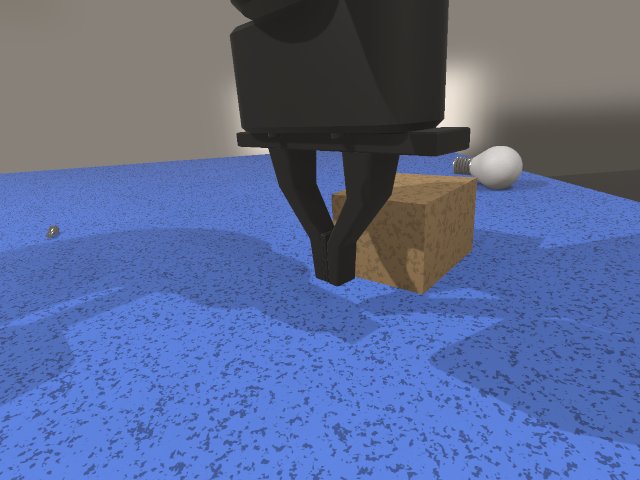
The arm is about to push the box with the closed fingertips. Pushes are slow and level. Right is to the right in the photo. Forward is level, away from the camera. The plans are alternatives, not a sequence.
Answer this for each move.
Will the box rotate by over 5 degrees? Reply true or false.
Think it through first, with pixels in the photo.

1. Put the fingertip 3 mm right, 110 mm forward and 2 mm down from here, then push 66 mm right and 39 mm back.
Center of mass: [406, 224]
Path: [333, 211] to [449, 221]
Looking along the push, its line passes 33 mm left of the center of mass.
Pushing on the left turns it clockwise.
Answer: true

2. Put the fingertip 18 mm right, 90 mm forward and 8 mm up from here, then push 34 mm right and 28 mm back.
Center of mass: [406, 224]
Path: [357, 202] to [425, 210]
Looking along the push, its line passes 17 mm left of the center of mass.
Pushing on the left turns it clockwise.
Answer: true

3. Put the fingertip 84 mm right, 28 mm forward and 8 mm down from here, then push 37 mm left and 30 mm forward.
Center of mass: [406, 224]
Path: [512, 256] to [419, 240]
Looking along the push, its line passes 11 mm right of the center of mass.
Pushing on the right turns it counterclockwise.
Answer: true
